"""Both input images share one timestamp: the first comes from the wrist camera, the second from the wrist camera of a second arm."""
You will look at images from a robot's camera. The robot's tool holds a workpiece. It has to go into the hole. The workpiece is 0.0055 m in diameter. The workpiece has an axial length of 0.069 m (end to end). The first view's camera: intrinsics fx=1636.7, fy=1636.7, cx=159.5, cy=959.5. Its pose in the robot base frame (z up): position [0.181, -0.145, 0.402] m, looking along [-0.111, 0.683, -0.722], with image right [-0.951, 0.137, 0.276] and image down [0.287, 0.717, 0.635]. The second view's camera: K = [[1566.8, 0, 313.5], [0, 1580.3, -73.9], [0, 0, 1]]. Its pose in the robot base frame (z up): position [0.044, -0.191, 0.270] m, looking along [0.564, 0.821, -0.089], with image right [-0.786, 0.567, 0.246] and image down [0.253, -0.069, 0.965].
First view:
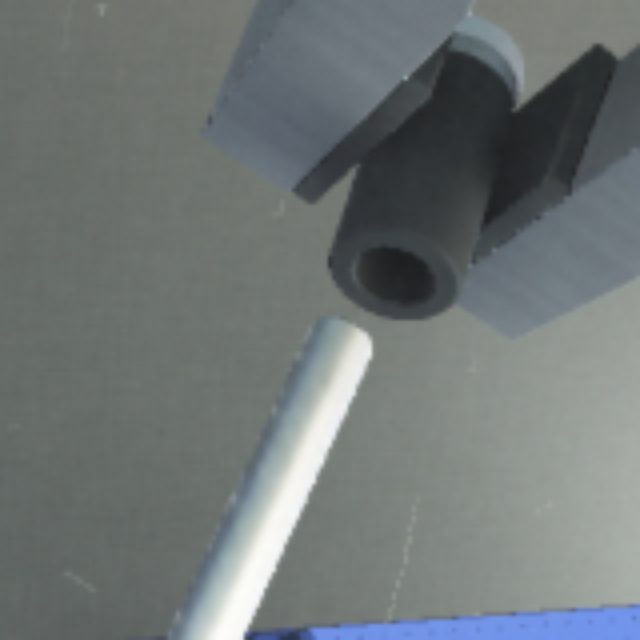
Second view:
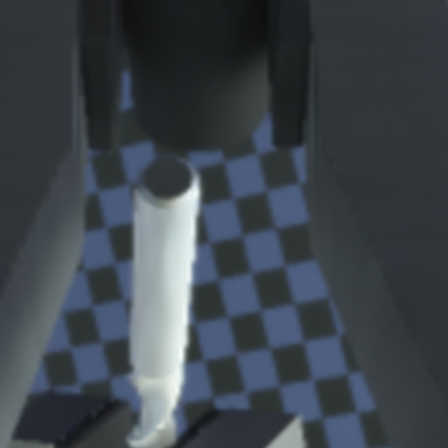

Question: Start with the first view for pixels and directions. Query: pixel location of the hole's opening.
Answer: (393, 278)

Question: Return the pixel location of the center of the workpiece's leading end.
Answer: (344, 334)

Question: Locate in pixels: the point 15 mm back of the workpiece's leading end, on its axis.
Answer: (272, 490)

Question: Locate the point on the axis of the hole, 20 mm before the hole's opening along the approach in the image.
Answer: (330, 481)

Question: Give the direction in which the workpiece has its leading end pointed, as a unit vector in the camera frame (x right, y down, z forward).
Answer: [0.40, -0.90, 0.16]

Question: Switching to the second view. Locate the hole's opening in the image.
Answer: (201, 104)

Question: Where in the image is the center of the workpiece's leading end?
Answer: (167, 178)

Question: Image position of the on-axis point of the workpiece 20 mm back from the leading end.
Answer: (160, 298)

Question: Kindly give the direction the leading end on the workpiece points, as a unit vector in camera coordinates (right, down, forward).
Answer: [0.10, -0.69, -0.72]

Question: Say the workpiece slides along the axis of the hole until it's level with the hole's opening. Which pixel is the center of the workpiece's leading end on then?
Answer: (163, 114)

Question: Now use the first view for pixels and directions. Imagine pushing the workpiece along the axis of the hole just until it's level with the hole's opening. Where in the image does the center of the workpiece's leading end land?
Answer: (369, 253)

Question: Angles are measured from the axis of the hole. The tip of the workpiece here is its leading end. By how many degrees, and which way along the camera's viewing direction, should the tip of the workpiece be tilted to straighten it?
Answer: 4° away from the camera

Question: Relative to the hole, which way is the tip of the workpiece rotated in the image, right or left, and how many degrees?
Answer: Right, 7 degrees

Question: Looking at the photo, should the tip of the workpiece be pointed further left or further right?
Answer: It should be pointed further left.

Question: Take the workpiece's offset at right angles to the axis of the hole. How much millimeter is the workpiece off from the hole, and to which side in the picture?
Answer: 2.6 mm to the left

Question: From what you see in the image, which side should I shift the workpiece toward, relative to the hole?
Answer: The right

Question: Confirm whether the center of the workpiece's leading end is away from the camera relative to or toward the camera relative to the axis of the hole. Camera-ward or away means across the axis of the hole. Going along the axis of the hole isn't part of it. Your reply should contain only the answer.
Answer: Toward

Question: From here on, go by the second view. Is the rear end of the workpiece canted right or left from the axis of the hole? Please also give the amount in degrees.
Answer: Left, 5°

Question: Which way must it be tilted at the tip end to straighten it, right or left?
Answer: left

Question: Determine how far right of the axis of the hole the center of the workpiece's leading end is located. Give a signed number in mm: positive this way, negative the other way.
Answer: -3.2

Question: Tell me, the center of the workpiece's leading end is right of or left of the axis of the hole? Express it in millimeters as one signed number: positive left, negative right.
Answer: 3.2

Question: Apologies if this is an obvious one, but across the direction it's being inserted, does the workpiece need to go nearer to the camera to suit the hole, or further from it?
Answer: further

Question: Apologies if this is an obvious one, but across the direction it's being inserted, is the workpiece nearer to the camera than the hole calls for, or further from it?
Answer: nearer
